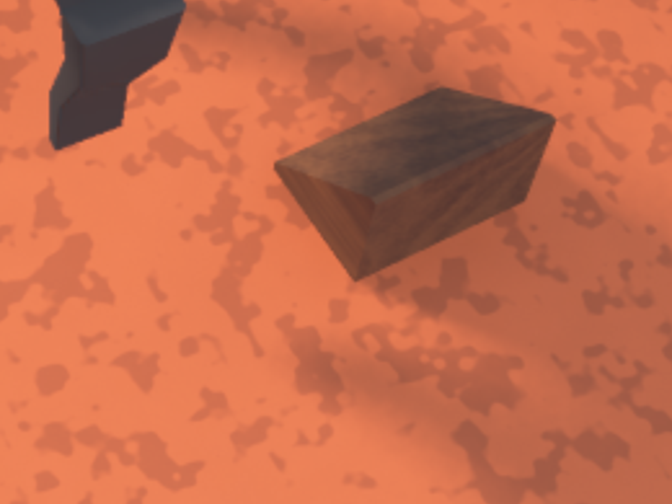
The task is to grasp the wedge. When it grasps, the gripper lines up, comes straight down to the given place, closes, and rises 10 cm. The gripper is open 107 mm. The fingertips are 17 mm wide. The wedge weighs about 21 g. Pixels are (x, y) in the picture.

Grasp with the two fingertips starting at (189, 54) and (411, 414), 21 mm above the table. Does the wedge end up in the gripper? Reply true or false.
false
